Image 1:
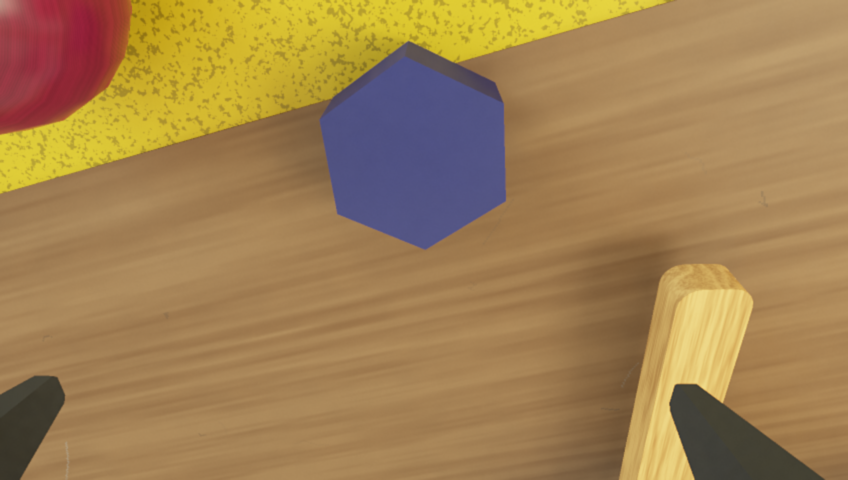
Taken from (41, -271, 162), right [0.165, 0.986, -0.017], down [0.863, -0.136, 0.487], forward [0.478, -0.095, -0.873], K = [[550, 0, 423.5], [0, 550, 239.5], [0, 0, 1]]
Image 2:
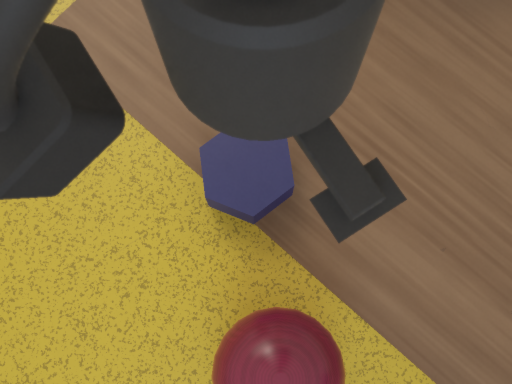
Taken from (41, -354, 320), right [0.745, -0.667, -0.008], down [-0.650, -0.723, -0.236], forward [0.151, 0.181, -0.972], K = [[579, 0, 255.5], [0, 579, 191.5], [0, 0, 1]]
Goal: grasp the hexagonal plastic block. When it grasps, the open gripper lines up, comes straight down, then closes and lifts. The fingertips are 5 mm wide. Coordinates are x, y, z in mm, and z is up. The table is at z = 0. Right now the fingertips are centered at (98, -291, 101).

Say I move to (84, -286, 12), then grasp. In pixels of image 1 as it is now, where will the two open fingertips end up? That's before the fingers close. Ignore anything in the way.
(243, 119) and (572, 121)

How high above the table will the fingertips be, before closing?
12 mm

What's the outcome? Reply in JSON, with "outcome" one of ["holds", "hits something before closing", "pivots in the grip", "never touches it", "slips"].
{"outcome": "holds"}

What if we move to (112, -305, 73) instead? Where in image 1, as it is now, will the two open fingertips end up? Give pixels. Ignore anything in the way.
(109, 345) and (546, 350)

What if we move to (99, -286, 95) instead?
(112, 359) and (687, 366)

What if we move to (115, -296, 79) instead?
(142, 371) and (598, 377)
